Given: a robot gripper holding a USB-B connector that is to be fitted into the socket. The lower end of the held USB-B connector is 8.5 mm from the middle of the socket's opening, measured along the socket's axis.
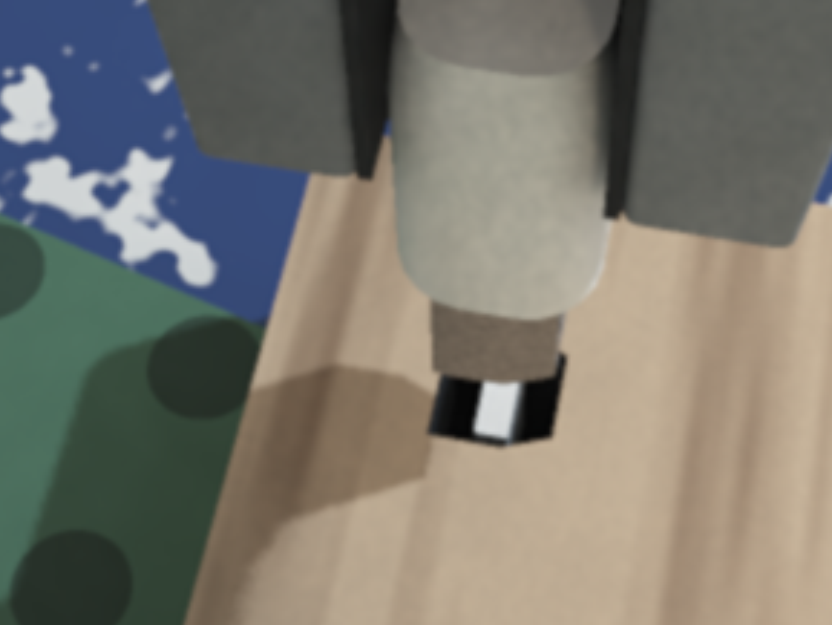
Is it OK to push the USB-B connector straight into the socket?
Yes. It's lined up and straight, so slide it straight in.
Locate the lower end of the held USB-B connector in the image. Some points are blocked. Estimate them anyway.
(503, 327)
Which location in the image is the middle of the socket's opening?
(499, 386)
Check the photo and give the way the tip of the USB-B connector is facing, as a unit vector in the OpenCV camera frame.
[0.06, 0.55, 0.83]
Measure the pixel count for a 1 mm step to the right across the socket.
15.3
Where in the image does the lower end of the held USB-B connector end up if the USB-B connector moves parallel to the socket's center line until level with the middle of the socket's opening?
(502, 389)
